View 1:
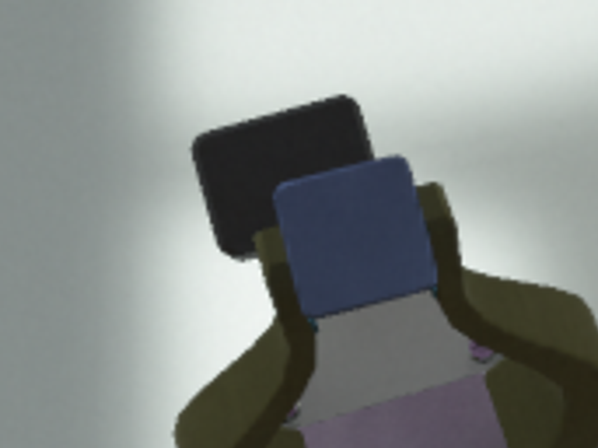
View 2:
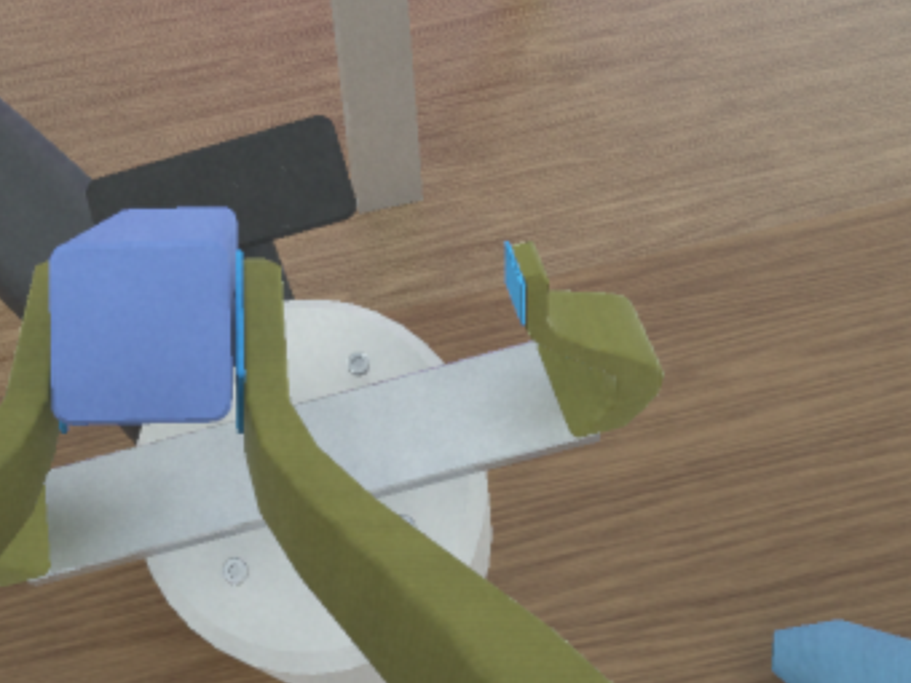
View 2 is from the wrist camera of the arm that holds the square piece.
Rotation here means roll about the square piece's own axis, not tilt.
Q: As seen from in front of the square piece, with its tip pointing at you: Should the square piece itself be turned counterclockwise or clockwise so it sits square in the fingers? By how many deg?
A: counterclockwise, 2 deg

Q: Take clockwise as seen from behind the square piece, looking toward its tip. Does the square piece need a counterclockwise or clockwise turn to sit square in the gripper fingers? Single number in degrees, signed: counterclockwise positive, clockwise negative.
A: -2
